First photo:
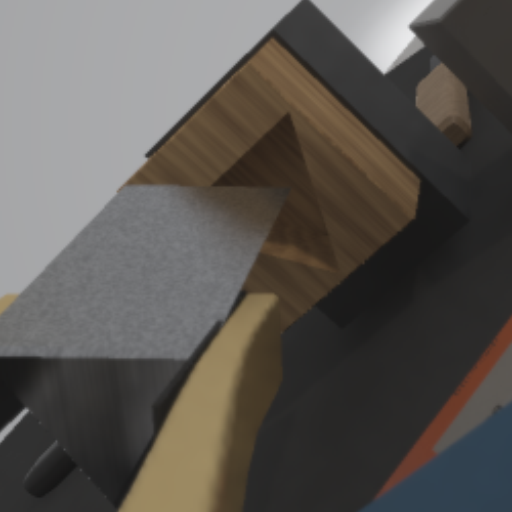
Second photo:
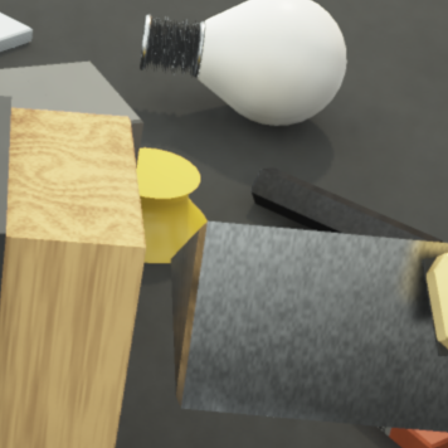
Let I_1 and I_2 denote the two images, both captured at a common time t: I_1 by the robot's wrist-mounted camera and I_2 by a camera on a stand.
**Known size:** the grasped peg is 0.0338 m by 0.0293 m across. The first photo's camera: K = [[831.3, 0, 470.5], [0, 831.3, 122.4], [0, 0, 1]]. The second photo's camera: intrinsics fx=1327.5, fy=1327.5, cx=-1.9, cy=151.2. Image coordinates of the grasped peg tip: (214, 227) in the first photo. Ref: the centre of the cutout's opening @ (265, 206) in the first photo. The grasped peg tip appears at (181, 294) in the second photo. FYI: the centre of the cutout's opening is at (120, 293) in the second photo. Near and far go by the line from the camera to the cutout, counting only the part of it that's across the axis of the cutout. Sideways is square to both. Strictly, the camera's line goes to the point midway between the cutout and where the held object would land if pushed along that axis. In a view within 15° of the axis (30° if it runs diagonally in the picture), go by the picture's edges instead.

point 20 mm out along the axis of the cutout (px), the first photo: (242, 248)
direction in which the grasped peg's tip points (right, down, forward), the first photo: [0.00, -0.34, 0.94]
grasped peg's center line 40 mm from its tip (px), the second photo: (409, 315)
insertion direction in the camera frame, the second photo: [-1.00, -0.08, -0.01]
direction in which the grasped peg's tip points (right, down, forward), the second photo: [-1.00, -0.09, -0.01]
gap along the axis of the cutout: 10 mm
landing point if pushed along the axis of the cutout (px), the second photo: (126, 289)
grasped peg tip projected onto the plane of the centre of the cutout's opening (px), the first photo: (227, 207)

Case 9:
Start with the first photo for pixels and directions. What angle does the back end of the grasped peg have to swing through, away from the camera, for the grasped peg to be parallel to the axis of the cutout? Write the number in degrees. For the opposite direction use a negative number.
-1

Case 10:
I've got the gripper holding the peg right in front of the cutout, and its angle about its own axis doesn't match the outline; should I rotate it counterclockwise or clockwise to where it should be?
Rotate it 44° counterclockwise.

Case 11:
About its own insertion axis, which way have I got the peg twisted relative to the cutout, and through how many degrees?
Clockwise, through 44 degrees.

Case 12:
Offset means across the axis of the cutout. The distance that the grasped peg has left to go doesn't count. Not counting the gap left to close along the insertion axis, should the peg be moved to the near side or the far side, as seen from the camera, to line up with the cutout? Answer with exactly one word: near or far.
near
